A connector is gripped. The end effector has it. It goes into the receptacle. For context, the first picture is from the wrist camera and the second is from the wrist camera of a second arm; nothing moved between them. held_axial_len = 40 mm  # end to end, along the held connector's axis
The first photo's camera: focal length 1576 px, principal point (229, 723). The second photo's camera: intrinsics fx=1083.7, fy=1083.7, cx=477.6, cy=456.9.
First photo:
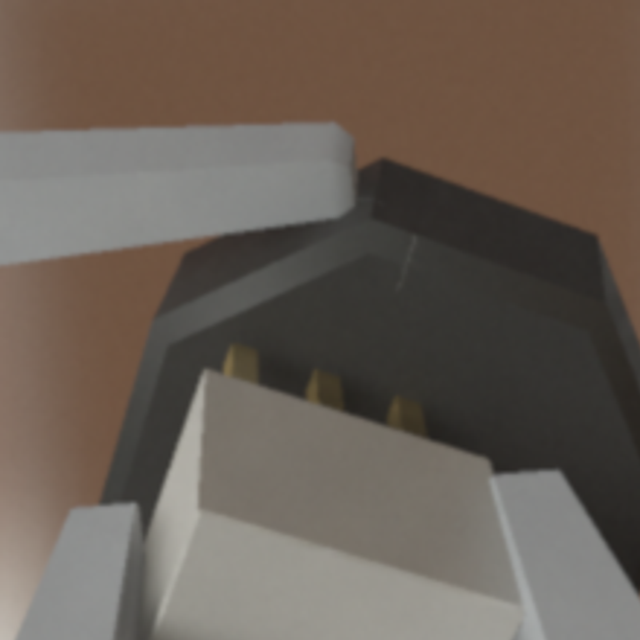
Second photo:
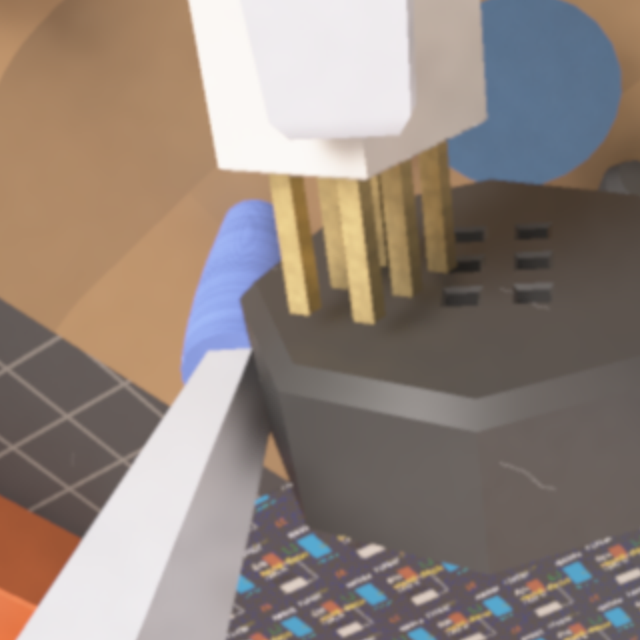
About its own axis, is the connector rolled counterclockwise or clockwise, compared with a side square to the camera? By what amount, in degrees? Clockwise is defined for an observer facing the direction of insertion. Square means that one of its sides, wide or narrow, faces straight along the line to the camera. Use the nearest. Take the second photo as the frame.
clockwise, 33 degrees
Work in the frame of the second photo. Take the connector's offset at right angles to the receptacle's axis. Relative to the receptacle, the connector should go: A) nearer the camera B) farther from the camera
B
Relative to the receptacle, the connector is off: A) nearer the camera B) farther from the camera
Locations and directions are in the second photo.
A
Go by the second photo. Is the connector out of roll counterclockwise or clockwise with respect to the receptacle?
clockwise
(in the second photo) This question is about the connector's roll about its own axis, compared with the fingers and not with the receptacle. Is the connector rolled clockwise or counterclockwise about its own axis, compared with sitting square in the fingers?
clockwise
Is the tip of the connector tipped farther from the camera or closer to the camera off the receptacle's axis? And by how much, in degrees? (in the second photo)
closer, 7 degrees
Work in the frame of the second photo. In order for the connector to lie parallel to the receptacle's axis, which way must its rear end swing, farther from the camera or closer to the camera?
closer
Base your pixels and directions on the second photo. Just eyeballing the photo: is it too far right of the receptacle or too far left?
It's too far left.
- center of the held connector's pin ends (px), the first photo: (307, 422)
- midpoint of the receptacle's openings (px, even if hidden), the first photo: (399, 538)
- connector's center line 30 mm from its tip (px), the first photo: (319, 585)
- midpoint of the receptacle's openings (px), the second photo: (499, 262)
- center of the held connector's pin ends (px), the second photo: (377, 288)
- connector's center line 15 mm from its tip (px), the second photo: (361, 151)
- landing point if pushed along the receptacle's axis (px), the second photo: (378, 300)
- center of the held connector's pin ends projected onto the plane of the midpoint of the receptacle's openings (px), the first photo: (309, 415)
